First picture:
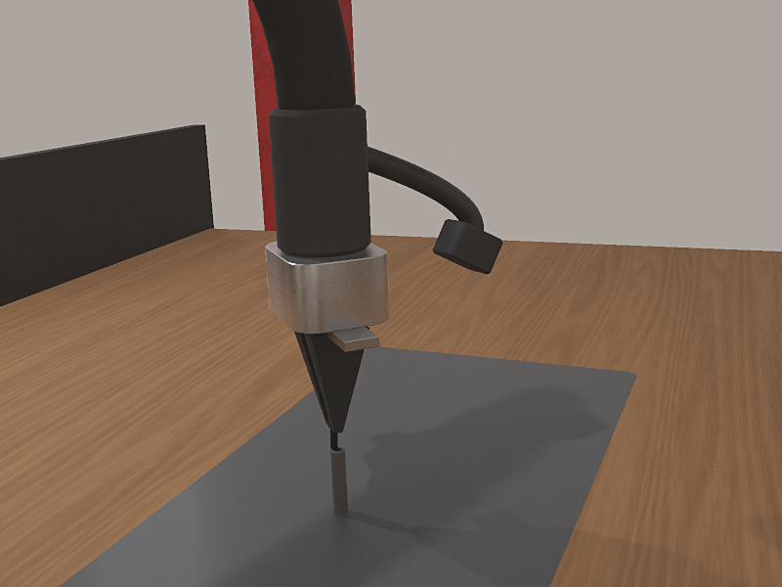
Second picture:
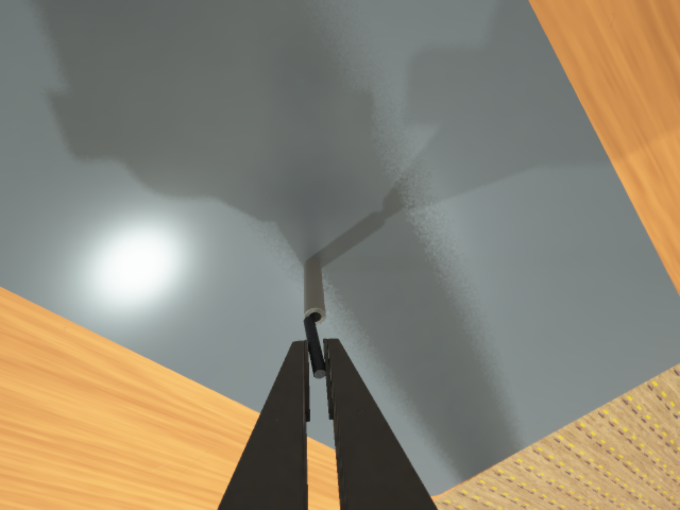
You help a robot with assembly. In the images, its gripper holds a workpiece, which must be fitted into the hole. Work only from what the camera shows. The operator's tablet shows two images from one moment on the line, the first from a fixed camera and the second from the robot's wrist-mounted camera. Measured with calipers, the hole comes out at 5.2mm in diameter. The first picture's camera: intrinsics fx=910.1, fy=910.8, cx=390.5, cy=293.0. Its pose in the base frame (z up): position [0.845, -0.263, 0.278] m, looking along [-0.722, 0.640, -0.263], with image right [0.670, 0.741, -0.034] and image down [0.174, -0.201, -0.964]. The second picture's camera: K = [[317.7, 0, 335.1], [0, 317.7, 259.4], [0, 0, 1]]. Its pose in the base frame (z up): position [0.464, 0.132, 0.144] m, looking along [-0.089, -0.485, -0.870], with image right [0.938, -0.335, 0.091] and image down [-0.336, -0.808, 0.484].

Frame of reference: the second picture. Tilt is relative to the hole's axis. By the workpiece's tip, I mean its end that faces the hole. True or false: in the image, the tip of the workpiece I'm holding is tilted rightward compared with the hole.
False
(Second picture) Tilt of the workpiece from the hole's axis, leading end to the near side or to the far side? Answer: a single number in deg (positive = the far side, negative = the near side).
0
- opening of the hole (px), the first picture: [337, 449]
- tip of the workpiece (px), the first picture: [334, 447]
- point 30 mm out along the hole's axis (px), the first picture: [335, 403]
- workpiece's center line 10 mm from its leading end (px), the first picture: [333, 433]
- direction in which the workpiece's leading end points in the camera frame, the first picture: [-0.01, 0.93, 0.37]
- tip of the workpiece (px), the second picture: [308, 320]
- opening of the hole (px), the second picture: [315, 317]
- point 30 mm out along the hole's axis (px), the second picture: [318, 375]
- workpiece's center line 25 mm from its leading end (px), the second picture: [318, 366]
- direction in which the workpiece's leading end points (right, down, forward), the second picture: [-0.20, -0.48, 0.85]
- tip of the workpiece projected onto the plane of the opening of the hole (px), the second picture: [308, 319]
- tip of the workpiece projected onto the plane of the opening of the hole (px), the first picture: [334, 448]
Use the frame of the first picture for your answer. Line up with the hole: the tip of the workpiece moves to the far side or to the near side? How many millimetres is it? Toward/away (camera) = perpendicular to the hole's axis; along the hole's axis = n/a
near side, 2 mm
